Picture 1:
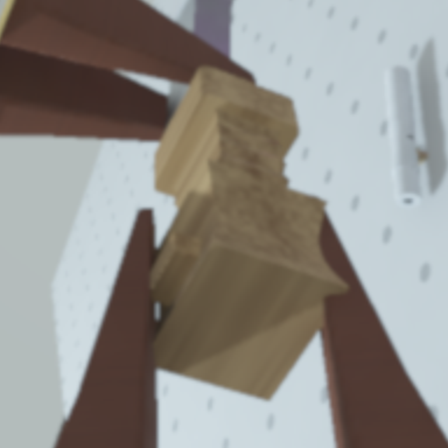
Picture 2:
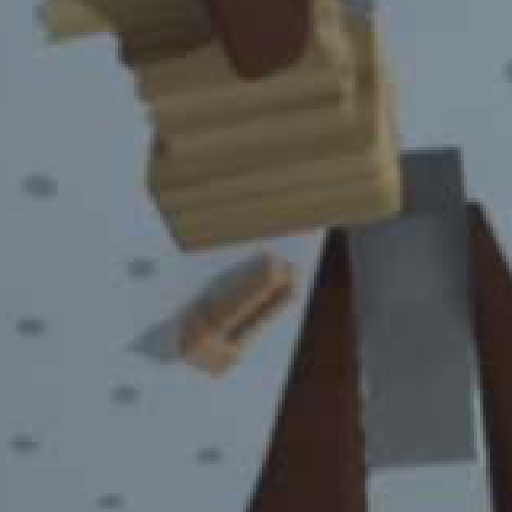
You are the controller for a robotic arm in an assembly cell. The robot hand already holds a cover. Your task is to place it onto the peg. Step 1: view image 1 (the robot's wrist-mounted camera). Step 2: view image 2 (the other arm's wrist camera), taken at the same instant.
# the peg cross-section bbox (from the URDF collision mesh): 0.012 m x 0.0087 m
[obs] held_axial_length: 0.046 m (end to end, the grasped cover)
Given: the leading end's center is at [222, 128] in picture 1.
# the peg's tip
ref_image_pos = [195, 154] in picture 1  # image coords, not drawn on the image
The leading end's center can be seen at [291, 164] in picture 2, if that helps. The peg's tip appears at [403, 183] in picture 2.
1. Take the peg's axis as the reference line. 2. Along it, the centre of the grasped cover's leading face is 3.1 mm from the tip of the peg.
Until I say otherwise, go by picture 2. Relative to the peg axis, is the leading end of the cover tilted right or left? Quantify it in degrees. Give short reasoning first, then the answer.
Leading end at [291, 164]
10 mm back along its center line: [262, 94]
If it were straight, that would be at [280, 92]
The difference has a component of 18.0 px left
At about 10.75 px/mm, that's 18.0 / 10.75 = 1.7 mm
Its tail end leans asin(1.7 / 10) = 10° that way, so its leading end points right
Answer: right, 10°
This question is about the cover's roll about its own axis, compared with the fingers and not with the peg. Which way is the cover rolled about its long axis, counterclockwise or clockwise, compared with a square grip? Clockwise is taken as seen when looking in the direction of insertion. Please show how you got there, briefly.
Across its leading end, its midline runs from [186, 184] to [398, 144]
Square in the fingers, that would run from [194, 222] to [383, 109]
So it's rolled about 29° clockwise
Answer: clockwise
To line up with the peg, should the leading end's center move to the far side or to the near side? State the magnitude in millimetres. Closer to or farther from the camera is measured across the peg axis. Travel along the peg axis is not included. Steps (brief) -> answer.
Picture 2: leading end at [291, 164], peg at [403, 183]
Picture 1: leading end at [222, 128], peg at [195, 154]
Let g be the gap along the axis, d the offset away from picture 2's camera, and s the offset to the right in picture 2
s ≈ -10.8 mm
In picture 2 it looks 2.7 mm out along the axis: 0.66 g + 0.75 d + 0.05 s = 2.7
In picture 1 it looks 4.7 mm across the axis (right is positive): 0.95 d - 0.3 s = 4.7
Solving: g = 3.2 mm, d = 1.5 mm
Answer: near side, 1.5 mm
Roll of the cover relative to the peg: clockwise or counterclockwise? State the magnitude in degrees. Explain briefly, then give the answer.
Across its leading end, its midline runs from [186, 184] to [398, 144]
Matched to the peg, that would run from [186, 185] to [398, 143]
So it's rolled about 1° clockwise
Answer: clockwise, 1°
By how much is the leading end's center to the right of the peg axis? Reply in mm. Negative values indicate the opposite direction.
-10.8
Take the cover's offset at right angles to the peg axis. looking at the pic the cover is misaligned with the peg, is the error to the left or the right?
to the left
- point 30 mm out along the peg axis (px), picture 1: [187, 287]
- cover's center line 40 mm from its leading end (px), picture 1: [239, 292]
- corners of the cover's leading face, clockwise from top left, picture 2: [194, 118], [395, 80], [402, 217], [177, 258]
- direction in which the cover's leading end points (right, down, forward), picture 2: [0.21, 0.76, 0.62]
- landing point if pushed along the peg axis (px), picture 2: [294, 185]
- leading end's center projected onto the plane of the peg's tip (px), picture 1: [223, 116]
